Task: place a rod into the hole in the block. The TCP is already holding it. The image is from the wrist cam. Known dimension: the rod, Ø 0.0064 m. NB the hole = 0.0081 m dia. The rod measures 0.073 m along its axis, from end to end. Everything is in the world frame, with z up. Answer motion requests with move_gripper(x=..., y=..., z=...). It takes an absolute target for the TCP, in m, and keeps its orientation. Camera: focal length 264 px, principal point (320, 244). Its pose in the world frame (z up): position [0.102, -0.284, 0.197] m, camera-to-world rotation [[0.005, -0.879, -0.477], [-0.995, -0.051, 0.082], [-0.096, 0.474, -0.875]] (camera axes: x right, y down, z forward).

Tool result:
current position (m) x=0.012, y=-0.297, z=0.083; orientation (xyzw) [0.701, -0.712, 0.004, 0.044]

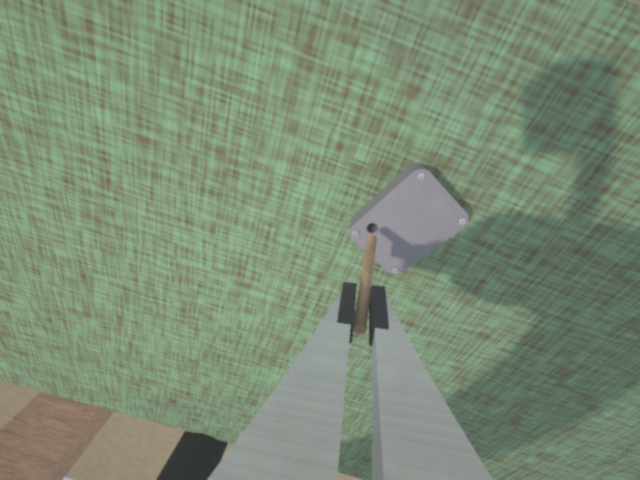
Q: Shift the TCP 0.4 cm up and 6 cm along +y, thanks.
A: move_gripper(x=0.012, y=-0.237, z=0.087)
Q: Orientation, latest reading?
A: [0.701, -0.712, 0.004, 0.044]
